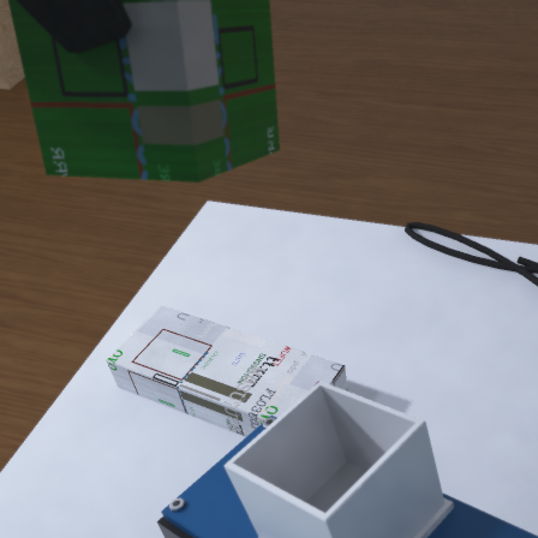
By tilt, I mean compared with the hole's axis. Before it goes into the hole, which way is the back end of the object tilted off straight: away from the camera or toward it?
The back end is tilted 9° away from the camera.
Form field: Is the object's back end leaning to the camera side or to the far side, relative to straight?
The back end leans 9° to the far side.
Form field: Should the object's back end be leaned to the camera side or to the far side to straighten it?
The back end should be leaned 9° to the camera side.
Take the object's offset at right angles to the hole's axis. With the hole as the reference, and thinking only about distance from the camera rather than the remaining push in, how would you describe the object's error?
Further from the camera than the target
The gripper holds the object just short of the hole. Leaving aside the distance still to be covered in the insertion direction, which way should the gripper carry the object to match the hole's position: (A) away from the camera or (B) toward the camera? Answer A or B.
B
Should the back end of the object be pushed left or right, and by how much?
Left, 15°
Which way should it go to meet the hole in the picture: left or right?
Right
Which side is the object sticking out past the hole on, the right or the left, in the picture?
left
